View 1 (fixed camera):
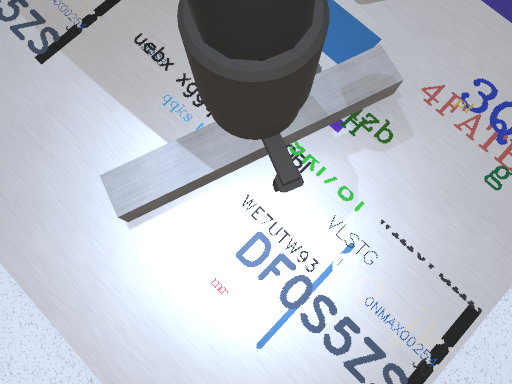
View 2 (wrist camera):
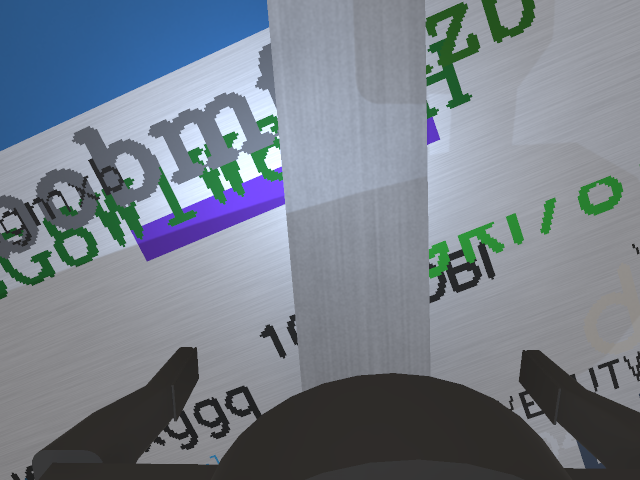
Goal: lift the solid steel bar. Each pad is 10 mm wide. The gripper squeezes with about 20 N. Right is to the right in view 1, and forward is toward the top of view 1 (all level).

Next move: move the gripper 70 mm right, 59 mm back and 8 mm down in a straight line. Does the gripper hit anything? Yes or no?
Yes
